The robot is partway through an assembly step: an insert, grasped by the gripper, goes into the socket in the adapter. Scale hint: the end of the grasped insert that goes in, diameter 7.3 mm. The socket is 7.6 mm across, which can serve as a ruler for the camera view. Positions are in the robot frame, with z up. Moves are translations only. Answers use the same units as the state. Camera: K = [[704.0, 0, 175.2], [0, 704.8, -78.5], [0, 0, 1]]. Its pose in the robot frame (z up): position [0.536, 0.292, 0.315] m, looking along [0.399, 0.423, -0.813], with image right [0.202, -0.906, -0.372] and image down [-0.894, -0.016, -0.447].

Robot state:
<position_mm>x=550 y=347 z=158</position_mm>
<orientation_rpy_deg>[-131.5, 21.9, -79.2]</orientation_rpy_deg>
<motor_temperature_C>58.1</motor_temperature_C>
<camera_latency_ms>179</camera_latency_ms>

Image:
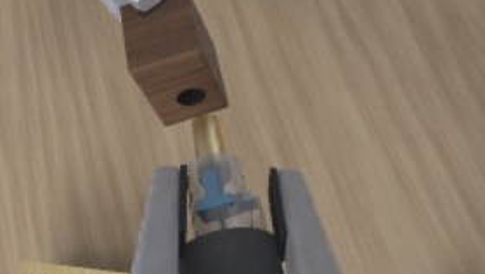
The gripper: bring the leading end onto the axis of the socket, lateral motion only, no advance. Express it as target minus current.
x=-2 y=2 z=-1
